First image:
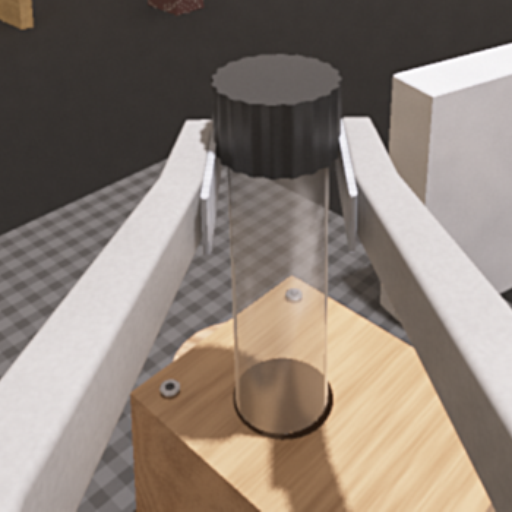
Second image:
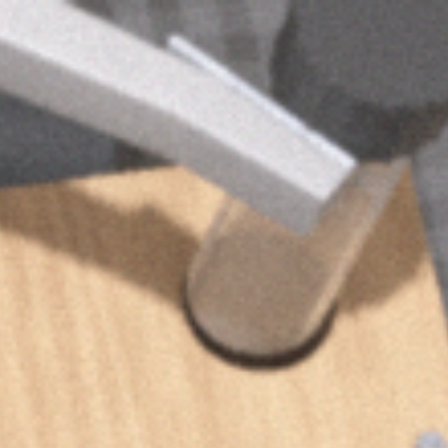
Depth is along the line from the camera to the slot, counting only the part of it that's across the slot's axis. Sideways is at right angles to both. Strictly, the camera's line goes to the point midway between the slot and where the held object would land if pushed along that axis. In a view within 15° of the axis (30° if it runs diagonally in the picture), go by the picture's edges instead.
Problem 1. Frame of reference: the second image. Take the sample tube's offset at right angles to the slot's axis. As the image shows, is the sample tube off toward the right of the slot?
No
